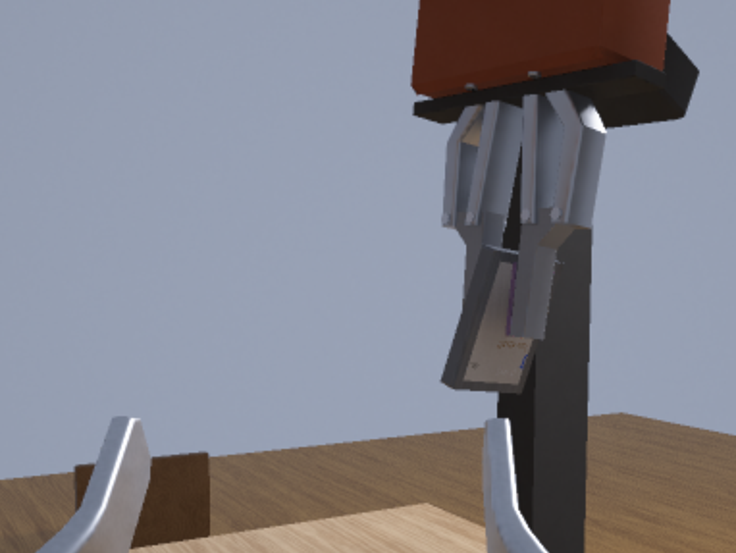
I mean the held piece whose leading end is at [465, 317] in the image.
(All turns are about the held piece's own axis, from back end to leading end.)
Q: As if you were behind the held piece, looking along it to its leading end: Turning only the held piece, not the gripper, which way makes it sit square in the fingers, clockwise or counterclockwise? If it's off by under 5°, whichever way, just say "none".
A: clockwise

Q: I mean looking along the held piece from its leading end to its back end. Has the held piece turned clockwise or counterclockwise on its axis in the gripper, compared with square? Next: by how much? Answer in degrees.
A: 16° clockwise

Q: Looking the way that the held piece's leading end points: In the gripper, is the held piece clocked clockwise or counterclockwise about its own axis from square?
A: counterclockwise

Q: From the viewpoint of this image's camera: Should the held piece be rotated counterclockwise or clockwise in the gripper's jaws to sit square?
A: counterclockwise
